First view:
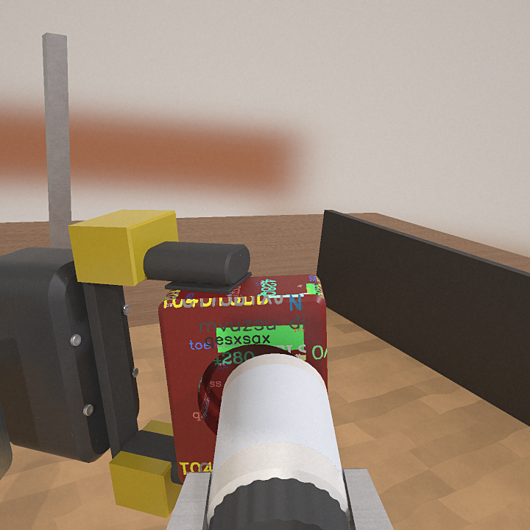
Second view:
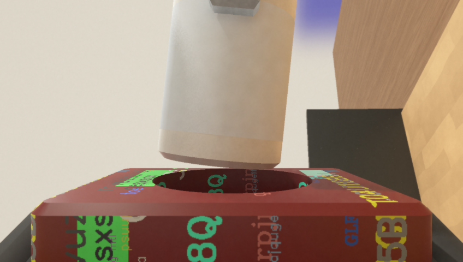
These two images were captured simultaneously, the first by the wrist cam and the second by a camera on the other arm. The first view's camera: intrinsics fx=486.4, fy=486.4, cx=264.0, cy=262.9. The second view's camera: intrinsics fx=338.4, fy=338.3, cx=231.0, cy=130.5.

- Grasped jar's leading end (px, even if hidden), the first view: (274, 394)
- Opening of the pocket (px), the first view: (257, 399)
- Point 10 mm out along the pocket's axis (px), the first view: (256, 414)
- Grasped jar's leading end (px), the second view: (218, 161)
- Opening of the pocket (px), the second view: (232, 178)
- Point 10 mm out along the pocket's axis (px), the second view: (232, 144)
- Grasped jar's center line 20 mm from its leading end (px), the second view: (225, 99)
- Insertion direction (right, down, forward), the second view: [0.00, 1.00, 0.01]
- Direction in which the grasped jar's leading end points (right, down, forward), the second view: [-0.10, 0.99, -0.01]
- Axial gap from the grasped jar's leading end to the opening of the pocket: 4 mm
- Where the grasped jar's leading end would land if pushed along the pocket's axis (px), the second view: (218, 175)
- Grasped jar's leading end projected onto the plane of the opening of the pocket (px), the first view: (274, 388)
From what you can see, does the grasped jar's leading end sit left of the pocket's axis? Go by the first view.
No
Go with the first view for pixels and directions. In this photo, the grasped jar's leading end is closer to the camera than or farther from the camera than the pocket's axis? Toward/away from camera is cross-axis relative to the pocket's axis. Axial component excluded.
Closer
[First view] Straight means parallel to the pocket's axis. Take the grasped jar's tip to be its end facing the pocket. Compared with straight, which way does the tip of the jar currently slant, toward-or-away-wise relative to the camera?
Toward the camera
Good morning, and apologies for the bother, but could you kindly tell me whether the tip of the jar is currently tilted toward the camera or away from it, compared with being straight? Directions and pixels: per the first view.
Toward
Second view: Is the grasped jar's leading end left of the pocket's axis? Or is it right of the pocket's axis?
Left
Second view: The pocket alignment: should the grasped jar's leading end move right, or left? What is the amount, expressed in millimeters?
4 mm right
